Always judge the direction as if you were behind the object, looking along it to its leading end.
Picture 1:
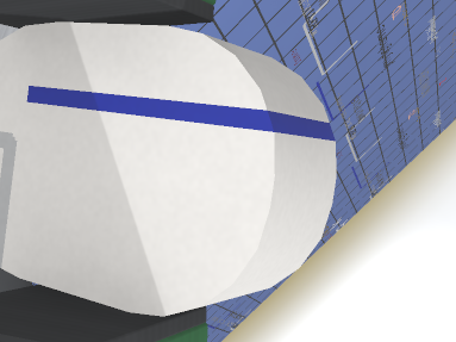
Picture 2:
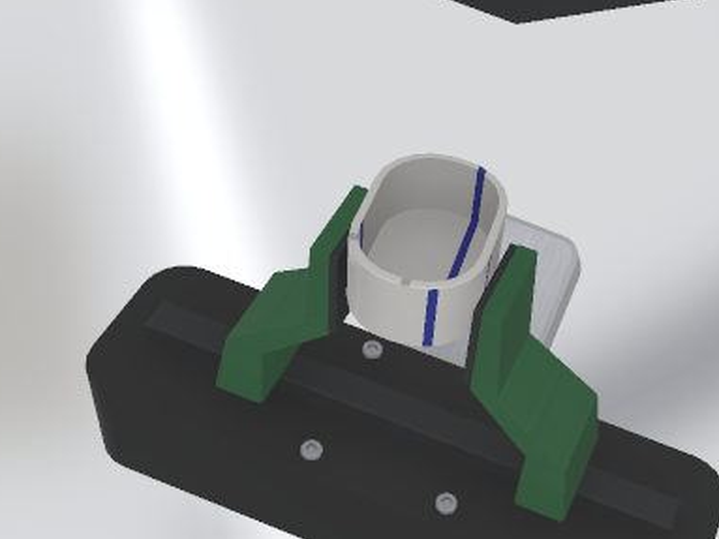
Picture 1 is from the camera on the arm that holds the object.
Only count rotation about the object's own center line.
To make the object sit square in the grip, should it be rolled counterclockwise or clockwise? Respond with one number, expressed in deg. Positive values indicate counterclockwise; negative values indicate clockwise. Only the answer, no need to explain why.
7
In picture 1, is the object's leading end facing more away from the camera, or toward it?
away
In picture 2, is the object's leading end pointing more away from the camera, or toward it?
toward
